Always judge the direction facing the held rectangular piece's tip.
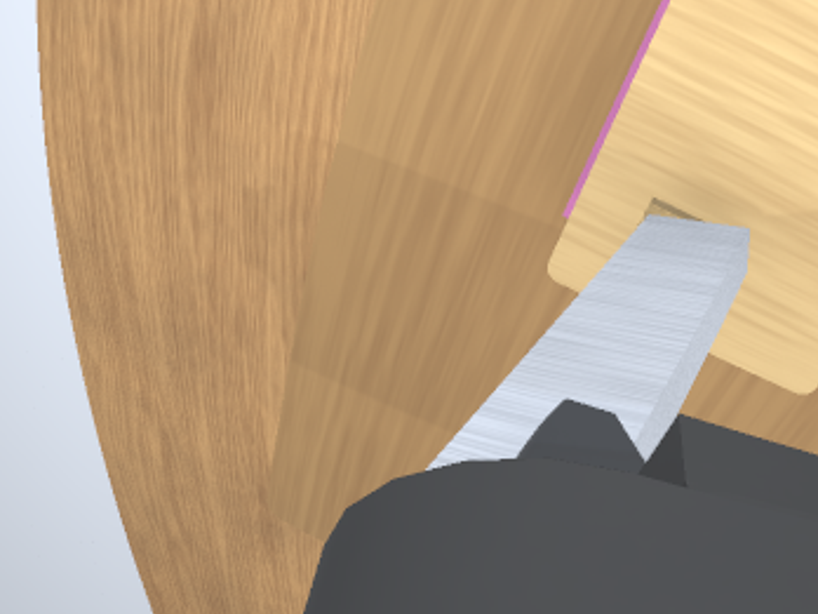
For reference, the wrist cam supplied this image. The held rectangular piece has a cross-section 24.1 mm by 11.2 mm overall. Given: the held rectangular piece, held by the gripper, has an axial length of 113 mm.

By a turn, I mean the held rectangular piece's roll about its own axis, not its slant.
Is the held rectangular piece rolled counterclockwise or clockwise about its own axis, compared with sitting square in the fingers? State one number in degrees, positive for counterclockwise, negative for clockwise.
-24
